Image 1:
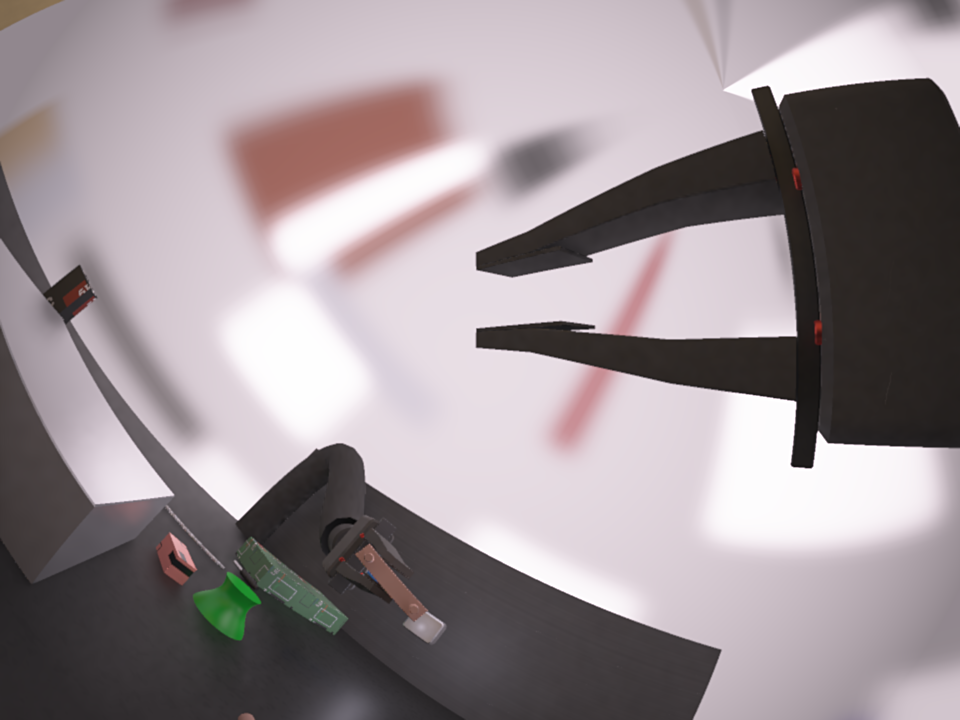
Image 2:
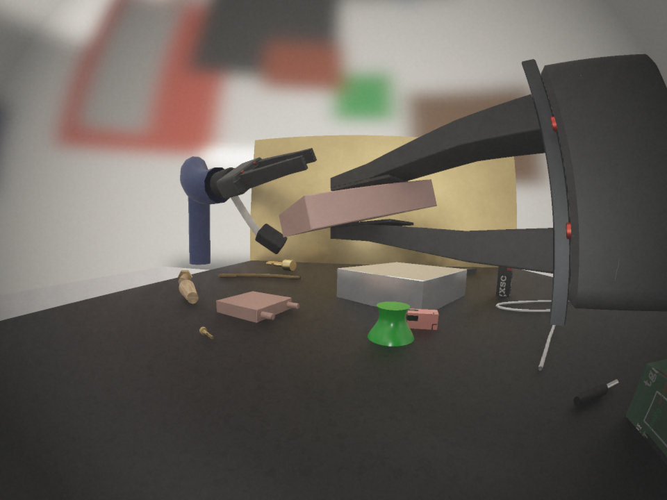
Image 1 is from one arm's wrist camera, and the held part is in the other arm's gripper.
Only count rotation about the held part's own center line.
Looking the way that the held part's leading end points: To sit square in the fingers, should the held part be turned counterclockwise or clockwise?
Clockwise
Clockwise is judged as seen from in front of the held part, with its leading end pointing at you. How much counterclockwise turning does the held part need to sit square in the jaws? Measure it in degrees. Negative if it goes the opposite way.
13
